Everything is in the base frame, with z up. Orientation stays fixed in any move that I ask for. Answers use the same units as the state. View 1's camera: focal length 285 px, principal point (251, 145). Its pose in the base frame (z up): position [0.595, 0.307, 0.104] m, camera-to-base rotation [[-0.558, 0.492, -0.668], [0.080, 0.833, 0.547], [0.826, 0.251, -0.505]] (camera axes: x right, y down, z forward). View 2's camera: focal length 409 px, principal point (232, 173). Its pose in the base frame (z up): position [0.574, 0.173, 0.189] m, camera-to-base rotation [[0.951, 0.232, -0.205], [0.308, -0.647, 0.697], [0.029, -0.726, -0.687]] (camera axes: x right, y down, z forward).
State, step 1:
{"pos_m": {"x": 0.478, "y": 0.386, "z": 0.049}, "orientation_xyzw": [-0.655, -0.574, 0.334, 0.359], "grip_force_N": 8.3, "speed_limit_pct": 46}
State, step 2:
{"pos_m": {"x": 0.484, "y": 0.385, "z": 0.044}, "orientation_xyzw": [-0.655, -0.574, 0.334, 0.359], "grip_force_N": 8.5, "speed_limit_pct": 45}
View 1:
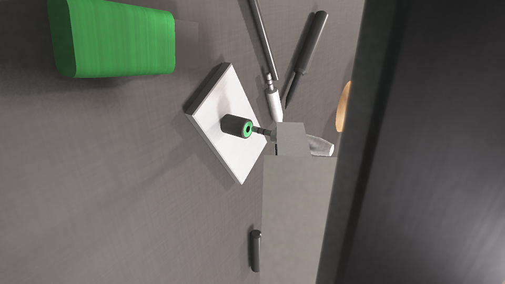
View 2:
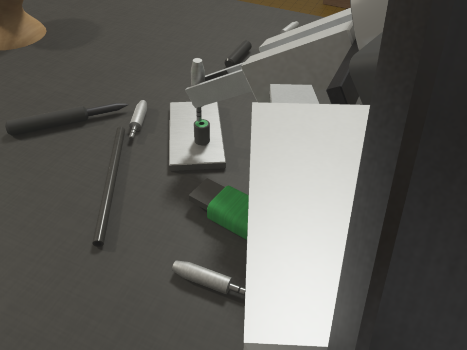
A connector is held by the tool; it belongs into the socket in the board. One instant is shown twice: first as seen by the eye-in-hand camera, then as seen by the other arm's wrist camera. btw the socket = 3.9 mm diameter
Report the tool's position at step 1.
{"x": 0.478, "y": 0.386, "z": 0.049}

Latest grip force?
8.5 N

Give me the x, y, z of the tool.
{"x": 0.484, "y": 0.385, "z": 0.044}
